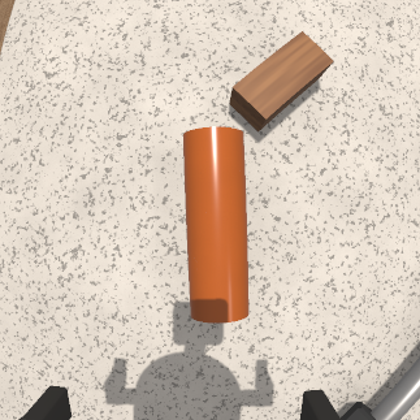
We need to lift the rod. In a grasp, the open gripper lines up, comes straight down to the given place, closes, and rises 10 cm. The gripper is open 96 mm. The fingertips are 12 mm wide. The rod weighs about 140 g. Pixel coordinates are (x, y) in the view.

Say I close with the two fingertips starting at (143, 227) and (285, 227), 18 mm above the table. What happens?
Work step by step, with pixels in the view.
Way in: clear.
The fingers overlap it by 23 mm from their tips.
Width at the pads: 39 mm
Once gripped, the pads press on it head-on.
Weight: about 140 g
Center of mass: (216, 224), 1 mm horizontally from the middle of where it's gripped
The pads can hold that.
Answer: It's held firmly, and lifts cleanly.
